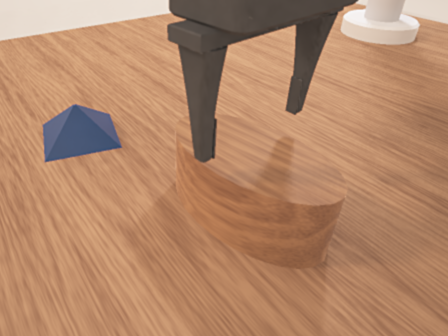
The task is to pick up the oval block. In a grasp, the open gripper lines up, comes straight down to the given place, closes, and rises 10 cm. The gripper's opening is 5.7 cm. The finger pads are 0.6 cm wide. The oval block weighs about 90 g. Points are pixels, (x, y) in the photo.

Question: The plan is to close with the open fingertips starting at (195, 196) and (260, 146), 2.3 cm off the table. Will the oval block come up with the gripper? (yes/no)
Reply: yes
